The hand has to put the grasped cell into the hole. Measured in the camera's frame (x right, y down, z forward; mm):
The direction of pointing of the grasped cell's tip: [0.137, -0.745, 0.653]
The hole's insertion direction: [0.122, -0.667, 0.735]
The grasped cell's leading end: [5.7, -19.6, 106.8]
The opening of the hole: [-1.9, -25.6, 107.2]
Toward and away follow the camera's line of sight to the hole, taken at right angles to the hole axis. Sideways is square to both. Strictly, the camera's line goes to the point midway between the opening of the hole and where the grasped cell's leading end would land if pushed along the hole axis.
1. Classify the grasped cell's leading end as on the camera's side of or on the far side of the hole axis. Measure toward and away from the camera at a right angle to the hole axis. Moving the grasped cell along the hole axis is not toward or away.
far side
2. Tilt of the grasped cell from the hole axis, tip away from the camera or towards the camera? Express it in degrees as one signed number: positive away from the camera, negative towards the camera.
-7
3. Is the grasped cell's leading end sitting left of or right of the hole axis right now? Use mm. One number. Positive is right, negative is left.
+9
